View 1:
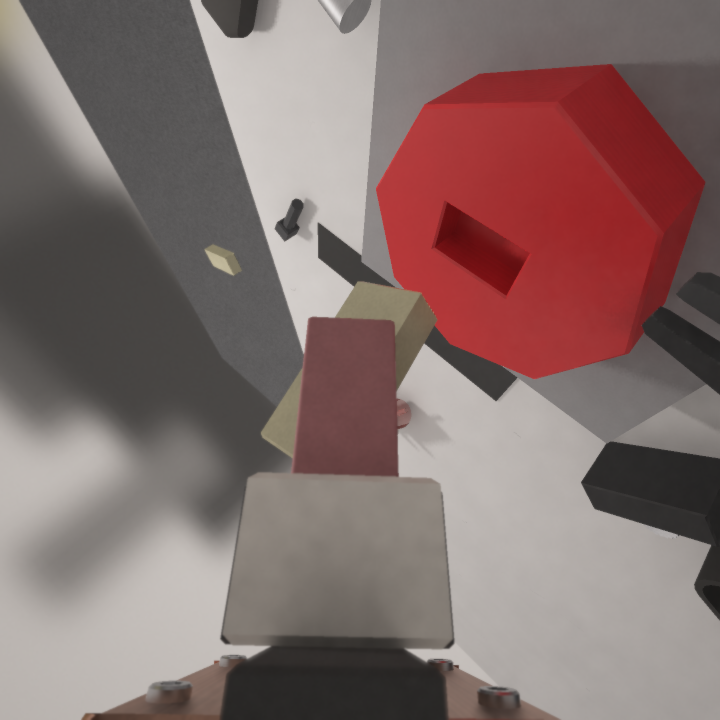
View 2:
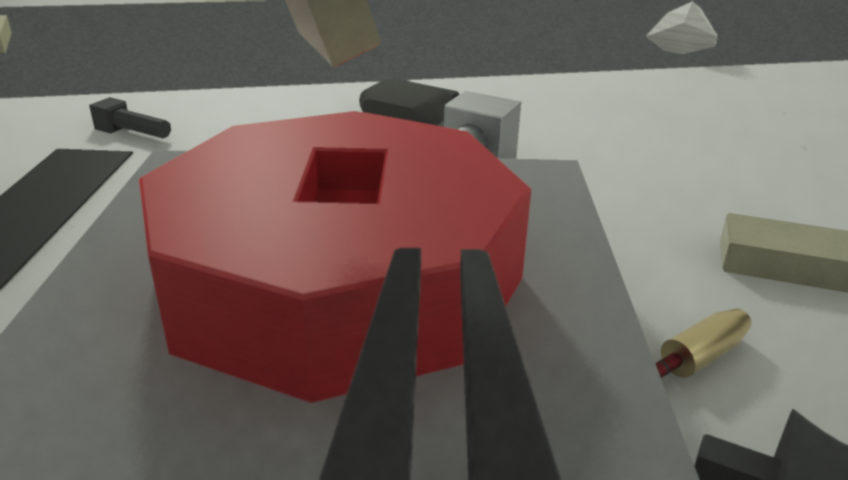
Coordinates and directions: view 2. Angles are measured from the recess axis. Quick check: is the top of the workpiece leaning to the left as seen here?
Yes.
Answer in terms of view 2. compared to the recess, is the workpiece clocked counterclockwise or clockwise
counterclockwise
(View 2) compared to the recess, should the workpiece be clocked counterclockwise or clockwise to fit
clockwise
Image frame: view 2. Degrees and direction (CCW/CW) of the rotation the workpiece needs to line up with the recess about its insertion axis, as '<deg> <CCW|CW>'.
27 CW
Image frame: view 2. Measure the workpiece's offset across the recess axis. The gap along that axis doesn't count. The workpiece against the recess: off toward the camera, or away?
away
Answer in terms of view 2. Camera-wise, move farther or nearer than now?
Nearer
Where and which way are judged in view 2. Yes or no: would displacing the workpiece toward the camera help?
Yes
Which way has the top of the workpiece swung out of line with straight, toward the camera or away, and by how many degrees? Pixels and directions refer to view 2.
Toward the camera, 11°
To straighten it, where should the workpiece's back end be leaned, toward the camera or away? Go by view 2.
It should be leaned away from the camera.
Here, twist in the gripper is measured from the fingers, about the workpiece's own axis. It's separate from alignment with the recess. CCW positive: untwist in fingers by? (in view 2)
-28°
